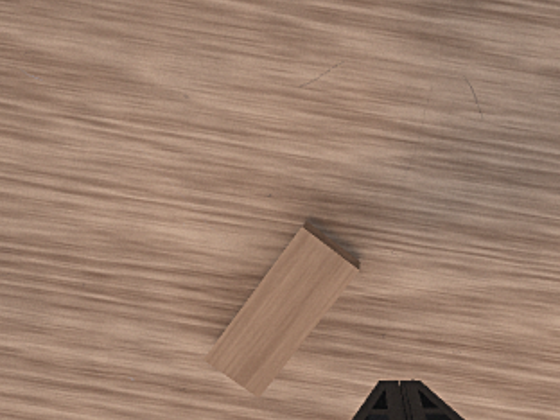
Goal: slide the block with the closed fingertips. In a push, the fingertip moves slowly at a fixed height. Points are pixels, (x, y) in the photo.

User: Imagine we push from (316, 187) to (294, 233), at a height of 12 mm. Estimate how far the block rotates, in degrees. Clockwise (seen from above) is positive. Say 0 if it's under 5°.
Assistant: 0
